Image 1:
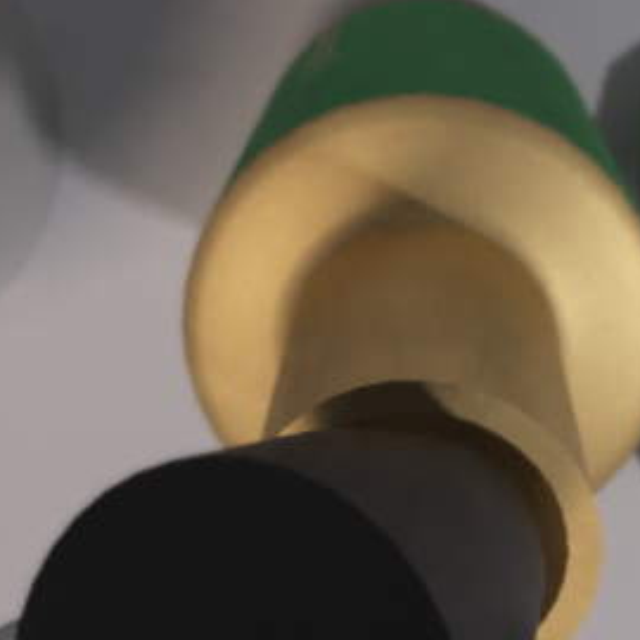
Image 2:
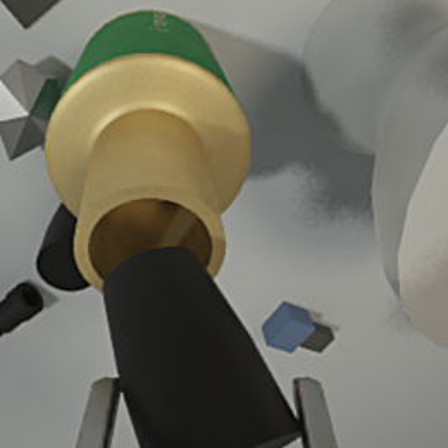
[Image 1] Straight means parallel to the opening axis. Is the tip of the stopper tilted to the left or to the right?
The tip is tilted to the right.
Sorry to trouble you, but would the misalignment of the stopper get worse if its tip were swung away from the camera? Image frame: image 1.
Yes
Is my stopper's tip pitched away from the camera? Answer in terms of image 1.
Yes.
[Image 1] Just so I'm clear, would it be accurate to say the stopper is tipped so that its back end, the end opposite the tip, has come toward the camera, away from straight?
Yes
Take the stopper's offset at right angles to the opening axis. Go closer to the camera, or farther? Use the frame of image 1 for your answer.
Farther.
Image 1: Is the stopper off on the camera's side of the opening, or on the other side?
the camera's side
